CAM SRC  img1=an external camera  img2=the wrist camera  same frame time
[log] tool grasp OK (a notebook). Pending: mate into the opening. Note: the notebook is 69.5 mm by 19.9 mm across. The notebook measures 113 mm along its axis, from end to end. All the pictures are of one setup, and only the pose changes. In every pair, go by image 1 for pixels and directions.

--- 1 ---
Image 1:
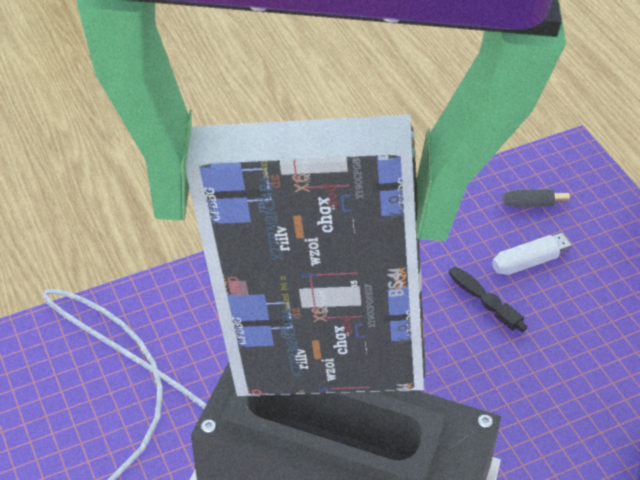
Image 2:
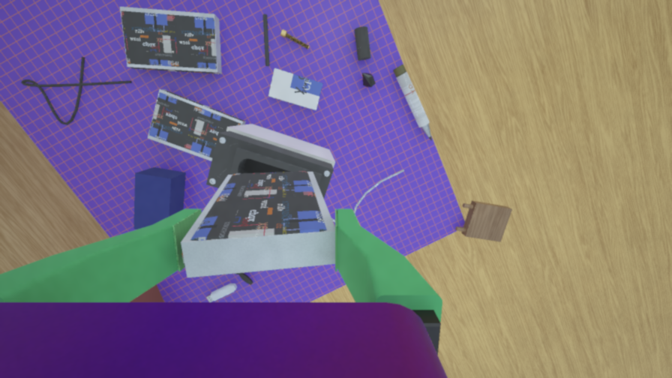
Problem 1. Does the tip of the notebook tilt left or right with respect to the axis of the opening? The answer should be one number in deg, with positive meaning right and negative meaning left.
6
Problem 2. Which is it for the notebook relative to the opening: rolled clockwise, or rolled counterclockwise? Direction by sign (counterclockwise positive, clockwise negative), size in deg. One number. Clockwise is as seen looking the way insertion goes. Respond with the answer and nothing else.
19
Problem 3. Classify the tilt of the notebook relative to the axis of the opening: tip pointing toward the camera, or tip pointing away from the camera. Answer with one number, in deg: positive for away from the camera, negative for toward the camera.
-4
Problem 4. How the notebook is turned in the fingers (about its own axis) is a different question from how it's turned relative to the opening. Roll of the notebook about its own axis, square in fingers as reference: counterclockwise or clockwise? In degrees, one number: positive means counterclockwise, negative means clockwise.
-1
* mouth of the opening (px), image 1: (333, 416)
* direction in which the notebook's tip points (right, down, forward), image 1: [0.09, 0.71, 0.69]

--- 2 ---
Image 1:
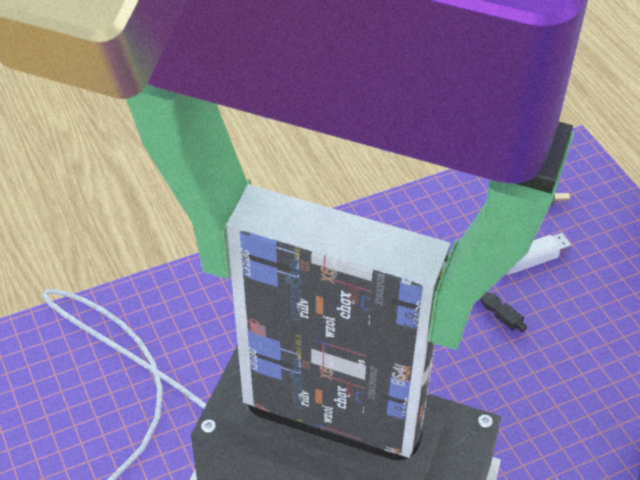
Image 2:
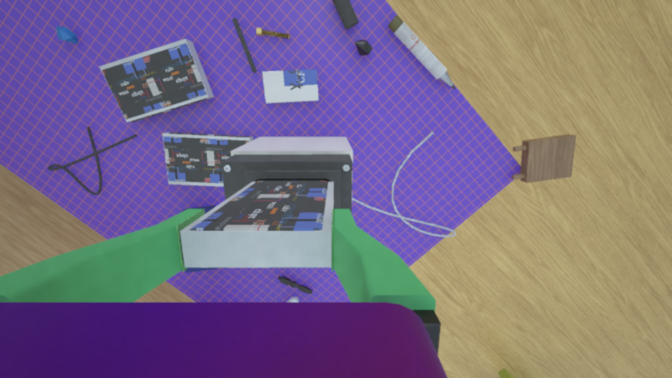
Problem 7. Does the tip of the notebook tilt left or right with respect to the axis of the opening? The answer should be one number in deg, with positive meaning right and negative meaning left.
0
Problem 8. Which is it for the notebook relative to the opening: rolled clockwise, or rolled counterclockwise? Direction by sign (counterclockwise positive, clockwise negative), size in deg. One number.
0
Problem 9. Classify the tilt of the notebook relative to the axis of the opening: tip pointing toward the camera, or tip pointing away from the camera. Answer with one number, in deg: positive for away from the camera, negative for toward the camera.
4
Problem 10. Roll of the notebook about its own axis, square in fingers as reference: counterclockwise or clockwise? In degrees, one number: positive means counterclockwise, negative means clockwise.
0
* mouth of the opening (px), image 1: (333, 416)
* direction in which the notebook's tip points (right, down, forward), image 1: [0.00, 0.61, 0.79]
